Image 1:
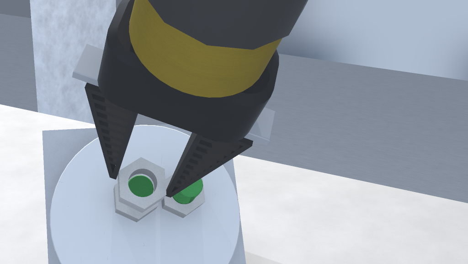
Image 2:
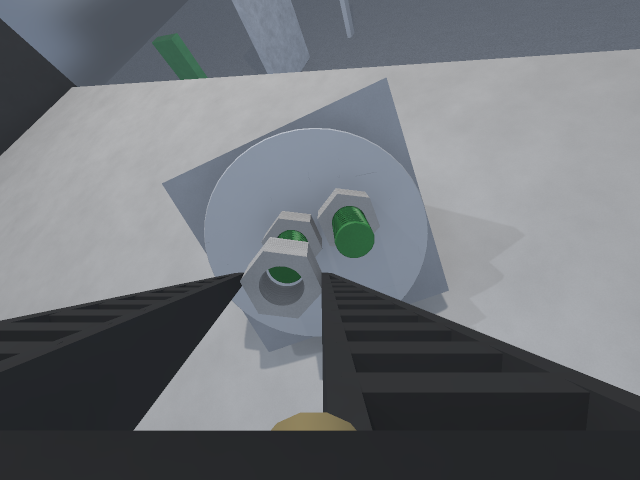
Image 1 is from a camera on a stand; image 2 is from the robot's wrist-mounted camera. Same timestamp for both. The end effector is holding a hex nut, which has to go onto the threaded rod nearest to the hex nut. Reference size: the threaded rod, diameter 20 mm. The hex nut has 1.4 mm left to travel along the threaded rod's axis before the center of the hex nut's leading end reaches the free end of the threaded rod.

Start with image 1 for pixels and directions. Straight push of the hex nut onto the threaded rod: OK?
Yes. It's lined up and straight, so push it straight on.
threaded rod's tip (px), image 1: (140, 187)
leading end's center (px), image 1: (140, 187)
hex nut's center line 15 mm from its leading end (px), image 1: (142, 183)
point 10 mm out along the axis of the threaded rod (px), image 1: (141, 185)
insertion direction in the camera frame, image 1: [-0.24, 0.27, 0.93]
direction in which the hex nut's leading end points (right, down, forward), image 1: [-0.24, 0.27, 0.93]
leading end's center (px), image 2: (286, 268)
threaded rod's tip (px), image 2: (286, 267)
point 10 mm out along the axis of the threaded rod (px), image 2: (284, 277)
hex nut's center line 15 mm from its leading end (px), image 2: (282, 284)
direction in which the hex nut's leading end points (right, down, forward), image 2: [0.00, -0.37, 0.93]
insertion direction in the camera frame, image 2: [0.00, -0.37, 0.93]
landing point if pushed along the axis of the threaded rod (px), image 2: (286, 267)
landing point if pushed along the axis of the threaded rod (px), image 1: (140, 187)
